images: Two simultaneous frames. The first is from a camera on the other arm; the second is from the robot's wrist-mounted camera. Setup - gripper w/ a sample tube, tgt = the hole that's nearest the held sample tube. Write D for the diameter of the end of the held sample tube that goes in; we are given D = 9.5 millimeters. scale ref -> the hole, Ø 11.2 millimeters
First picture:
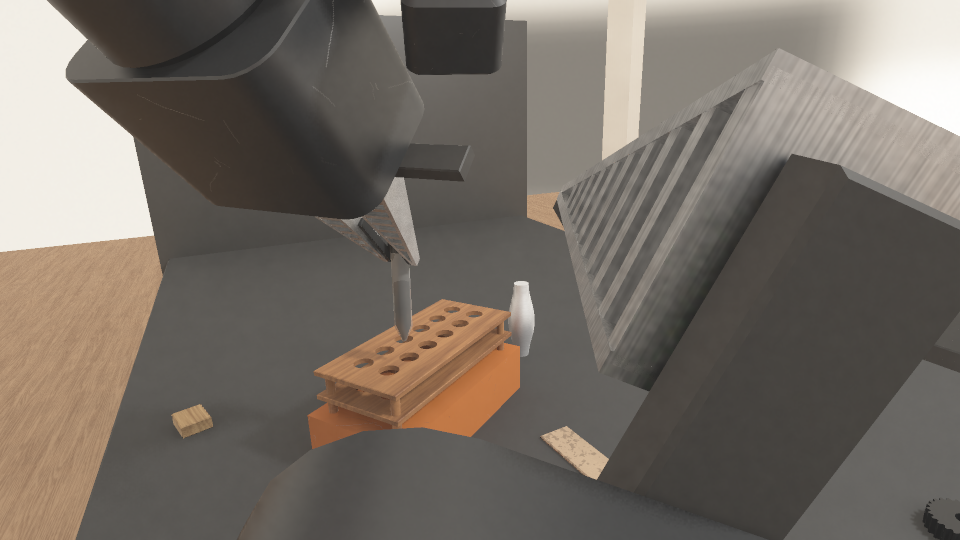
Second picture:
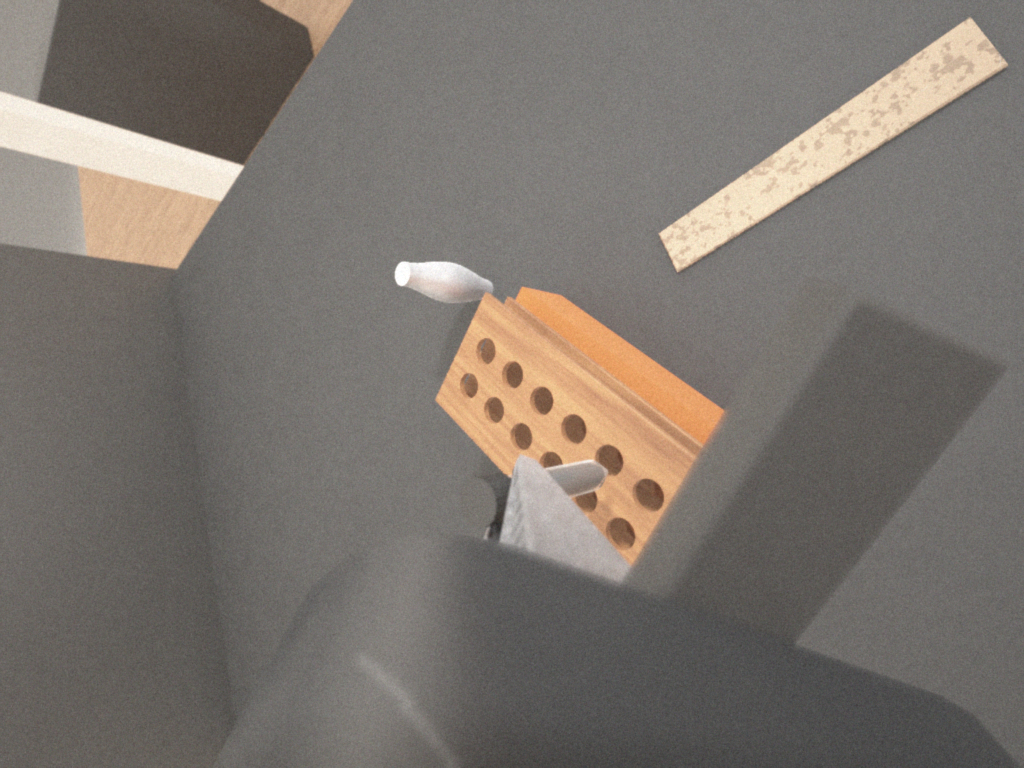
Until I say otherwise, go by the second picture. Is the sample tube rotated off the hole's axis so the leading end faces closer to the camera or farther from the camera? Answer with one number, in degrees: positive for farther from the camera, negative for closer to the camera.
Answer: 1
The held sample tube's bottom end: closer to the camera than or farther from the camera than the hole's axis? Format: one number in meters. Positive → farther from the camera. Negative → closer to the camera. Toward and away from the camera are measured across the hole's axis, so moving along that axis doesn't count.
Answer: -0.005
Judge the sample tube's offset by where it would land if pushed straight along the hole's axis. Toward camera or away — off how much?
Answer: 5 mm toward the camera.
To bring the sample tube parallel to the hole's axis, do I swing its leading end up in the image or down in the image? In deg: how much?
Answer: up, 1°
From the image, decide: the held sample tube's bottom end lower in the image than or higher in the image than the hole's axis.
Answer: lower
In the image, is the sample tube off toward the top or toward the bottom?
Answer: Bottom
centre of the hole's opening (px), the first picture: (409, 356)
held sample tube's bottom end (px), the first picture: (404, 340)
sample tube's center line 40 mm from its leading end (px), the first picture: (400, 269)
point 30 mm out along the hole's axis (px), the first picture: (405, 306)
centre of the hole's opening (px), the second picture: (608, 460)
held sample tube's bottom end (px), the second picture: (604, 472)
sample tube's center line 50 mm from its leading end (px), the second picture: (503, 496)
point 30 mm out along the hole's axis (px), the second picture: (559, 472)
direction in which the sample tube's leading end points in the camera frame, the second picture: [0.64, 0.01, 0.77]
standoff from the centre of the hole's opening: 0.013 m
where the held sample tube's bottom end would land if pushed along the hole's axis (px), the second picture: (624, 466)
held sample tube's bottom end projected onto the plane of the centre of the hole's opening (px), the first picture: (405, 361)
